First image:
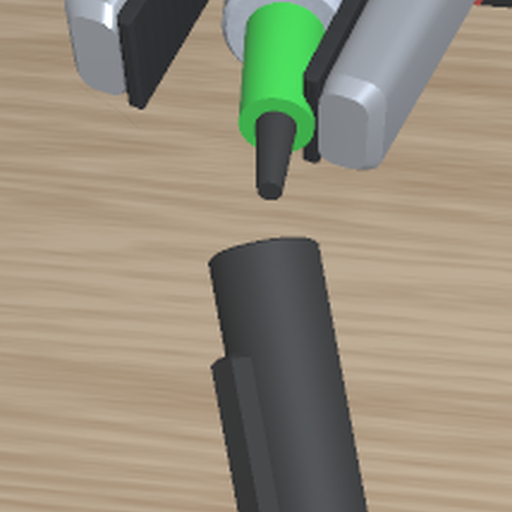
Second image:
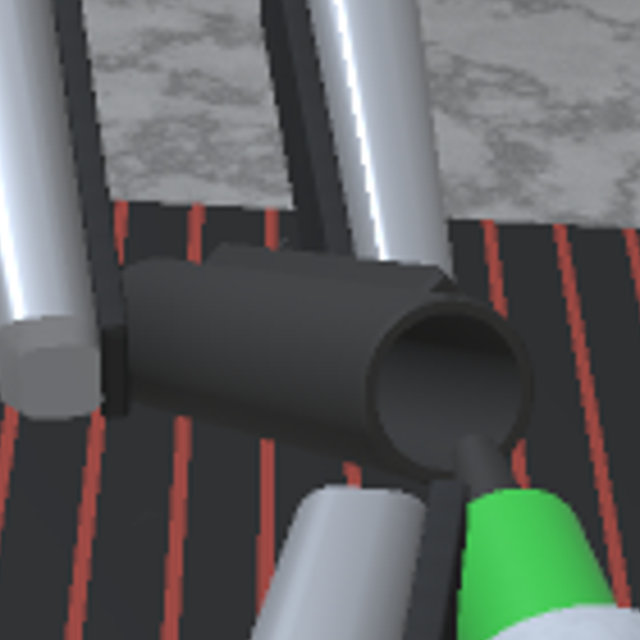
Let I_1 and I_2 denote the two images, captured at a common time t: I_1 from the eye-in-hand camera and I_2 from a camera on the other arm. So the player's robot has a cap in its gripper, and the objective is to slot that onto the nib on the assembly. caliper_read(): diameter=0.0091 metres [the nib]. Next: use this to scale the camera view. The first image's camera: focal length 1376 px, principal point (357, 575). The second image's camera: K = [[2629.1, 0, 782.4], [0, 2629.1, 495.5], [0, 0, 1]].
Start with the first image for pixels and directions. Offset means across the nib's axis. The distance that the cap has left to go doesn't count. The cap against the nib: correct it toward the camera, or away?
toward the camera
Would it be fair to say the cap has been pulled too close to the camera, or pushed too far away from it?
pushed
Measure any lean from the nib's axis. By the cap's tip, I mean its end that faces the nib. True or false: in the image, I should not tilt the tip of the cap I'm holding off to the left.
True
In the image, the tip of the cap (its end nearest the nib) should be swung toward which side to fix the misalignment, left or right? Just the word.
right
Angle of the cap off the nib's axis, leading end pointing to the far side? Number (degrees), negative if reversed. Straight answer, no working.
-26
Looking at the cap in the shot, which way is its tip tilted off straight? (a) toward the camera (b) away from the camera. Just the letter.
a
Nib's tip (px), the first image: (269, 191)
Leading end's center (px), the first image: (263, 251)
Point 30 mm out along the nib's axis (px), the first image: (245, 433)
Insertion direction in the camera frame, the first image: [0.05, -0.90, 0.44]
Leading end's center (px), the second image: (450, 391)
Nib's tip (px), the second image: (474, 453)
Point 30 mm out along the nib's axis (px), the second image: (380, 194)
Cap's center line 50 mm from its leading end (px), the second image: (176, 336)
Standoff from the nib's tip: 7.4 mm
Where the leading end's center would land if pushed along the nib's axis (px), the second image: (475, 462)
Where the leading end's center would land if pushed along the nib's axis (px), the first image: (268, 196)
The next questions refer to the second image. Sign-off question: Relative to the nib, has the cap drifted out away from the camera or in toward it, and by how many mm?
Out away from the camera, 0.7 mm
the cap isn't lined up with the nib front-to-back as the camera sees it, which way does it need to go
forward, toward the camera
